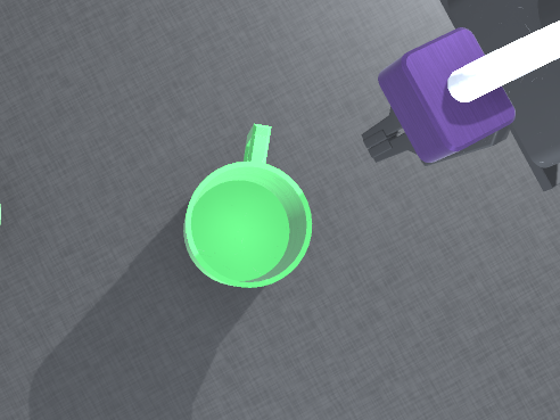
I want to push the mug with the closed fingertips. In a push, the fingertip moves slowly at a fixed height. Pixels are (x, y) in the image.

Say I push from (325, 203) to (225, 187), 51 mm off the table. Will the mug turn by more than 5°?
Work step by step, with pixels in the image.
In the image, it goes mostly left.
The center of mass is at (243, 219).
The push's line passes above the center of mass.
Pushing left, above the center of mass, turns it counterclockwise.
Answer: Yes
